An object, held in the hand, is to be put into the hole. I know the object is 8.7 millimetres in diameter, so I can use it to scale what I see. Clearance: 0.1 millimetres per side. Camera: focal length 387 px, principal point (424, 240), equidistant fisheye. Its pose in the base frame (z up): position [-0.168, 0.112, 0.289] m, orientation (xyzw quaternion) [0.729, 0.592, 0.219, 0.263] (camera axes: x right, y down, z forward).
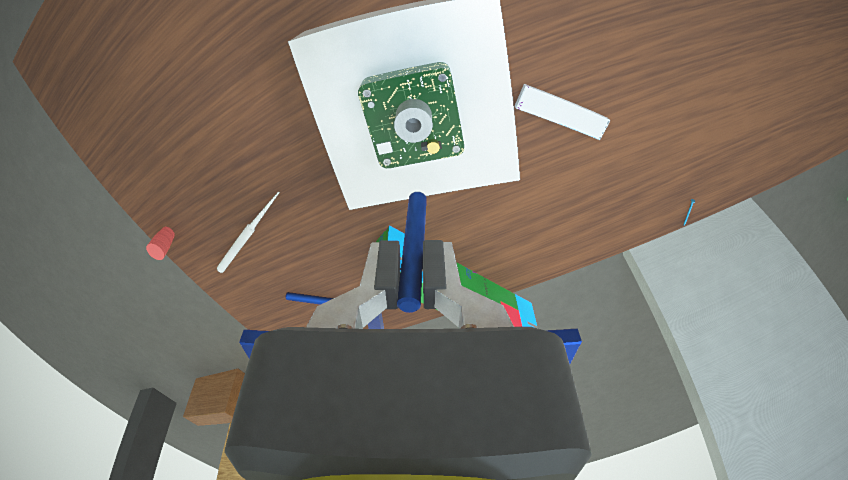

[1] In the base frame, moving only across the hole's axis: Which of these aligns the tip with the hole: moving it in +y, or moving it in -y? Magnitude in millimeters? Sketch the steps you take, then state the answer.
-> Move right ≈ -3.1 mm, along [0.23, 0.97, 0.00]
Move away from the camera ≈ -19.7 mm, along [0.97, -0.23, 0.00]
y: -3.1 × 0.97 + -19.7 × -0.23 = 1.5 mm
So: 1.5 mm +y

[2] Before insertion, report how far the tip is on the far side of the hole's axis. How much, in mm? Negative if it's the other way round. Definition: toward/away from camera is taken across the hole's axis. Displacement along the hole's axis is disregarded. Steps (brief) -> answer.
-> Tip at (417, 197), hole at (413, 125)
Gap along the axis ≈ 42.6 mm
Pushed straight in, it lands at (418, 156)
Its miss has a component of 31.2 px away from the camera
Scale that way ≈ 1.58 px/mm
Offset = 31.2 / 1.58 = 19.7 mm
So: 19.7

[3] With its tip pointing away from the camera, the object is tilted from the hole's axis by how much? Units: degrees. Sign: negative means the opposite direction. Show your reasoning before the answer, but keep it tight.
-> If it were straight, the object would be seen about 34° from end-on
It's seen about 35° from end-on
Its rear end leans 35 - 34 = 1° away from the camera, so its tip points toward the camera
So: -1

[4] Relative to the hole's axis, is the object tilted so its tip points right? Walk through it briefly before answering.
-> Tip at (417, 197)
50 mm back along its center line: (411, 271)
If it were straight, that would be at (417, 269)
The difference has a component of 5.8 px left
At about 2.58 px/mm, that's 5.8 / 2.58 = 2.2 mm
Its rear end leans asin(2.2 / 50) = 3° that way, so its tip points right
So: Yes

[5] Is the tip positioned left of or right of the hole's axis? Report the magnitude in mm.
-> 3.1 mm right

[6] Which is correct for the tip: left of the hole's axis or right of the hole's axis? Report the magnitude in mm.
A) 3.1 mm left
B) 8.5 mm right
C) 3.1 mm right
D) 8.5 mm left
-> C

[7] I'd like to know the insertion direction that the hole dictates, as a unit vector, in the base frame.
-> [0.00, 0.00, -1.00]

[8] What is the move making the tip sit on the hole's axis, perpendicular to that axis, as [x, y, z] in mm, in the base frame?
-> [-19.9, 1.5, 0.0]
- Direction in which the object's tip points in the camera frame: [0.04, -0.66, 0.75]
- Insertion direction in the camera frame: [-0.01, -0.64, 0.77]
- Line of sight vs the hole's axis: 23°
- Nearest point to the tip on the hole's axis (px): (411, 161)
